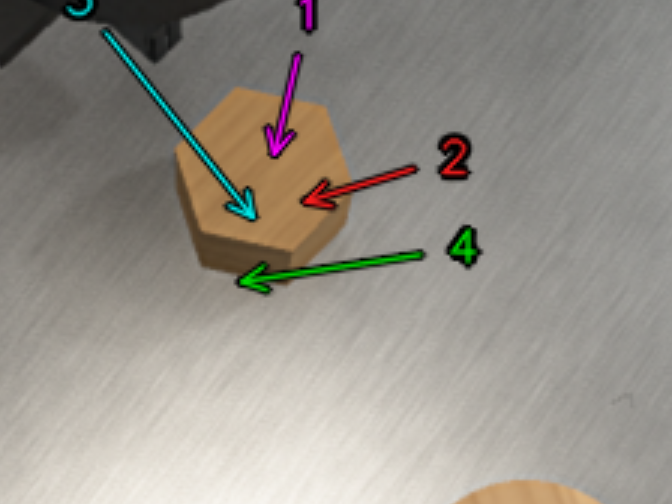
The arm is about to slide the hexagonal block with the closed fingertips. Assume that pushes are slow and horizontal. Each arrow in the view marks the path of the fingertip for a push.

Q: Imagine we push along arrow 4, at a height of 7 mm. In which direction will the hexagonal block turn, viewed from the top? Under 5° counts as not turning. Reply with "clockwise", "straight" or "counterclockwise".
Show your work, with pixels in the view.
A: The push goes from (420, 254) to (241, 281).
In the view, it goes mostly left.
The center of mass is at (262, 187). Projected to the push's height, it's at (261, 197).
The push's line passes below the center of mass.
Pushing left, below the center of mass, turns it clockwise.
Answer: clockwise
